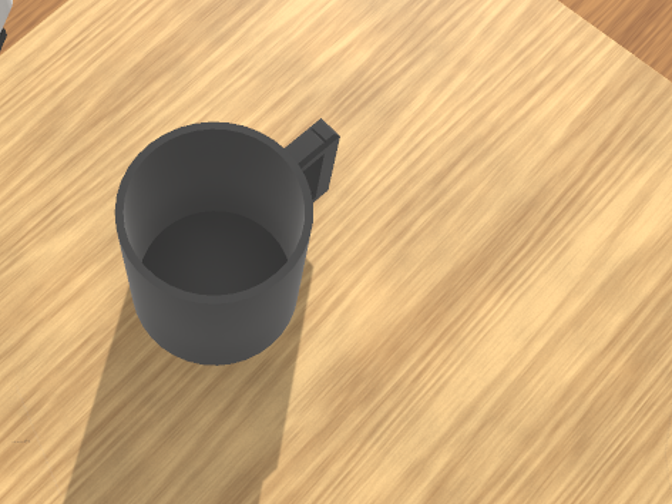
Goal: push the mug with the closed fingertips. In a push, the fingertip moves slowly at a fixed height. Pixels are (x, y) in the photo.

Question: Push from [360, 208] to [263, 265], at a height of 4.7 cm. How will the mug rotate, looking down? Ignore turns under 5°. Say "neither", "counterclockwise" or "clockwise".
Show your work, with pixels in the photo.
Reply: In the photo, it goes mostly left.
The center of mass is at [224, 247]. Projected to the push's height, it's at [224, 239].
The push's line passes below the center of mass.
Pushing left, below the center of mass, turns it clockwise.
Answer: clockwise
